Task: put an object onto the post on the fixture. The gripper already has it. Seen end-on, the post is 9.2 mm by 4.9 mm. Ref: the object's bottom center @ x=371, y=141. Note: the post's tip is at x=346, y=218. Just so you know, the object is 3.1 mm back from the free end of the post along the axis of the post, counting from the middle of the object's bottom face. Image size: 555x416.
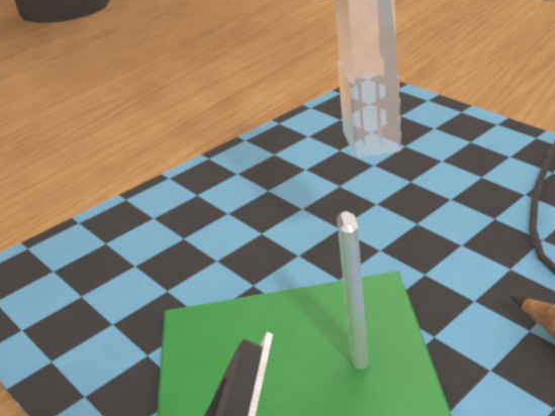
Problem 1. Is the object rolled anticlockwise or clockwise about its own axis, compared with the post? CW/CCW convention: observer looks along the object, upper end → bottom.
anticlockwise
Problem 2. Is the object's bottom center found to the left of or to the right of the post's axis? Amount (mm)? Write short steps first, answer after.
Bottom at x=371, y=141, post at x=346, y=218
Gap along the axis ≈ 3.1 mm
Pushed straight on, it lands at x=372, y=149
Its miss has a component of 30.1 px to the right
Scale that way ≈ 3.38 px/mm
Offset = 30.1 / 3.38 = 8.9 mm
Final answer: right, 8.9 mm
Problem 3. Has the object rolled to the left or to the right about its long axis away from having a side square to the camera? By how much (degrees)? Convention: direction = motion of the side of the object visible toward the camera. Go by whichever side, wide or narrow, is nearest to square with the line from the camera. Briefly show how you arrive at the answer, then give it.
Across its bottom, its midline runs from x=349, y=145 to x=393, y=137
Square to the camera, that would run from x=348, y=142 to x=394, y=140
So it's rolled about 13° to the right
Final answer: right, 13°
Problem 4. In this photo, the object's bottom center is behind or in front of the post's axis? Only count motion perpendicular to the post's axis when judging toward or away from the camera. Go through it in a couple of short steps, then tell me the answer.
Bottom at x=371, y=141, post at x=346, y=218
Gap along the axis ≈ 3.1 mm
Pushed straight on, it lands at x=372, y=149
Its miss has a component of 66.4 px away from the viewer
Scale that way ≈ 1.83 px/mm
Offset = 66.4 / 1.83 = 36.3 mm
Final answer: behind
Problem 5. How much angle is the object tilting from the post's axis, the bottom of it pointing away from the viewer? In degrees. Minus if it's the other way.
0
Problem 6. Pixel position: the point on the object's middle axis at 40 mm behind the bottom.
x=364, y=17
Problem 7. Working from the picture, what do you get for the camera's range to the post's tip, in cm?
18.8 cm
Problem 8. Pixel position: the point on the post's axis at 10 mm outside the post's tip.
x=344, y=188
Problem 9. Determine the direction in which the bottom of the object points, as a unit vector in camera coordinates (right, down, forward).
[0.05, 0.82, 0.57]
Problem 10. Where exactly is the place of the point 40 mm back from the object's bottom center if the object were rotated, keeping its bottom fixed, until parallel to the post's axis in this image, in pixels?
x=364, y=17
